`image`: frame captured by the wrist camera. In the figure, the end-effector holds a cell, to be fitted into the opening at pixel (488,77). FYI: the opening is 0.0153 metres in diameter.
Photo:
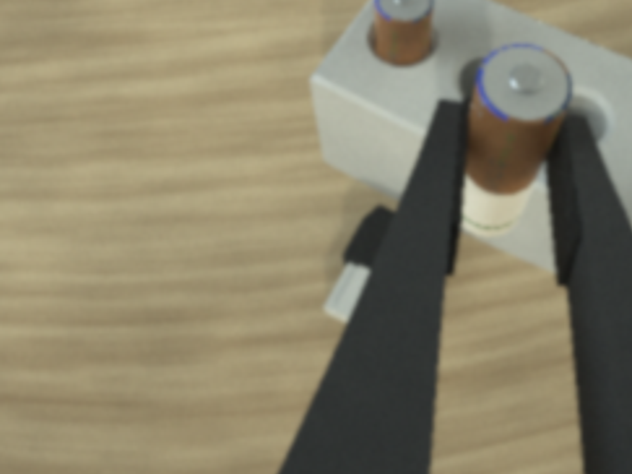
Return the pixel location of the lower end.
(487, 205)

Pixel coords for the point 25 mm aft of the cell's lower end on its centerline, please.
(503, 154)

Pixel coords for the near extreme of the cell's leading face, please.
(479, 236)

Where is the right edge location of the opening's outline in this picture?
(518, 85)

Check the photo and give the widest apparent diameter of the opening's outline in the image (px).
60 px

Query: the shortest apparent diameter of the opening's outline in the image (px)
50 px

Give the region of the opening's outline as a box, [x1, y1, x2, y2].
[458, 53, 518, 103]

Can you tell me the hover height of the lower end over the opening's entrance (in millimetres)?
12 mm

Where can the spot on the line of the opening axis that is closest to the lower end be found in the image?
(494, 51)

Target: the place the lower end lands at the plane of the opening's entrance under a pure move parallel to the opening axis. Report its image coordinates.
(481, 224)

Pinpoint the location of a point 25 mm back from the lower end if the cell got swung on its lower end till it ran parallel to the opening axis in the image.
(502, 153)

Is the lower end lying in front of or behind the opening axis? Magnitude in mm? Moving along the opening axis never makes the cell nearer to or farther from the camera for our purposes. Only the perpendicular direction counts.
In front, 39 mm

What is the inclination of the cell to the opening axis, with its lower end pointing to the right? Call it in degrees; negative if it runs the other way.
0
